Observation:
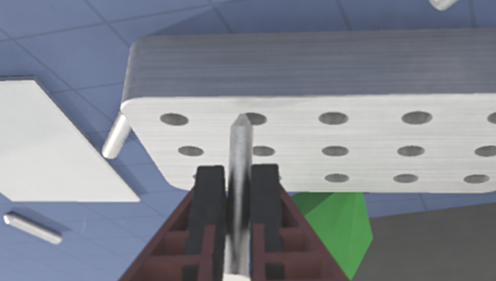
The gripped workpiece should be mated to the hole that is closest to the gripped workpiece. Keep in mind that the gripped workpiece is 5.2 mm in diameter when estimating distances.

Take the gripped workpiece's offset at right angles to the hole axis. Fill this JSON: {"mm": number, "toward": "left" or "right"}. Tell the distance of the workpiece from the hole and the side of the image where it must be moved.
{"mm": 2.3, "toward": "right"}
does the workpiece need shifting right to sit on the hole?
yes
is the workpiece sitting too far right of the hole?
no
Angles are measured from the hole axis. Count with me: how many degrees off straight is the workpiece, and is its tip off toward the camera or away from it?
17 degrees, toward the camera.
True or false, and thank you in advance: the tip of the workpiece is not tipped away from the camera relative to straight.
True
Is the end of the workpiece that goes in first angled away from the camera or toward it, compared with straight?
toward
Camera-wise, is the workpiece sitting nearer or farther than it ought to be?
nearer
